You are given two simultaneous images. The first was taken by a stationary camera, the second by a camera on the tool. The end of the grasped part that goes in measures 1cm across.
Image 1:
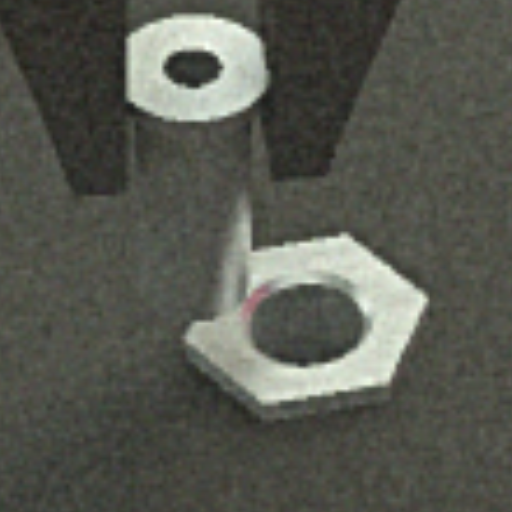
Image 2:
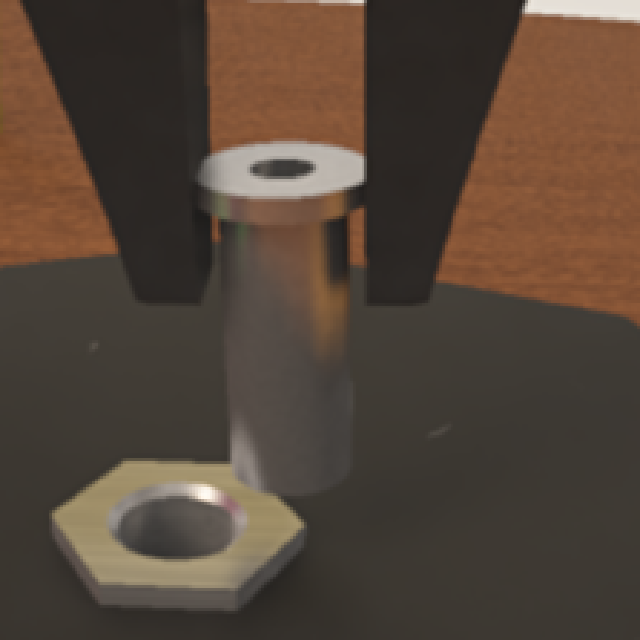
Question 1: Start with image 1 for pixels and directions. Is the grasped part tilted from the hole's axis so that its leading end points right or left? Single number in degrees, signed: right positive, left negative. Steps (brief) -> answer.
Leading end at x=194, y=282
20 mm back along its center line: x=193, y=116
If it were straight, that would be at x=179, y=118
The difference has a component of 14.0 px right
At about 11.58 px/mm, that's 14.0 / 11.58 = 1.2 mm
Its upper end leans asin(1.2 / 20) = 3° that way, so its leading end points left
Answer: -3

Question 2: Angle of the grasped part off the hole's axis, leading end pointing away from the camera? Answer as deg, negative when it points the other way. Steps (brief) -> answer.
If it were straight, the grasped part would be seen about 45° from end-on
It's seen about 46° from end-on
Its upper end leans 46 - 45 = 1° away from the camera, so its leading end points towards the camera
Answer: -1

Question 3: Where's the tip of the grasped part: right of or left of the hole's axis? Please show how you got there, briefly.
Leading end at x=194, y=282, hole at x=306, y=318
Gap along the axis ≈ 6.3 mm
Pushed straight in, it lands at x=198, y=333
Its miss has a component of 108.8 px left
Scale that way ≈ 11.22 px/mm
Offset = 108.8 / 11.22 = 9.7 mm
Answer: Left

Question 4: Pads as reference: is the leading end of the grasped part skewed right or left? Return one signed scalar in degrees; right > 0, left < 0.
0

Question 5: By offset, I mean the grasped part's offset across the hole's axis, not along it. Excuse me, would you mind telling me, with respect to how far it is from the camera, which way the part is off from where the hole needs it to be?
Too near the camera

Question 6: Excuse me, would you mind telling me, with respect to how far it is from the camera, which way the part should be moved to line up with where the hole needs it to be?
Farther from the camera
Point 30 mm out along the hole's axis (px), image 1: x=288, y=72
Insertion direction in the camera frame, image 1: [0.03, 0.73, 0.68]
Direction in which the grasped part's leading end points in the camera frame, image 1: [-0.03, 0.74, 0.67]
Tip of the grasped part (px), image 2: x=291, y=463
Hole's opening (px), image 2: x=177, y=520
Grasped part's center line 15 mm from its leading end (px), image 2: x=286, y=298
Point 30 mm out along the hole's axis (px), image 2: x=174, y=186
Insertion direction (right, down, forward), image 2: [-0.06, 0.92, 0.38]
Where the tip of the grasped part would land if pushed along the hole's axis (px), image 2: x=289, y=526

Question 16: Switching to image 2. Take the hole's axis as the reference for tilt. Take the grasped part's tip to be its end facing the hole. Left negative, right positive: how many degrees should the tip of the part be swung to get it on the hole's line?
-4°

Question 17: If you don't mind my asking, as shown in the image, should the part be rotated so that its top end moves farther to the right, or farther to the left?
Its top end should move 4° farther to the right.
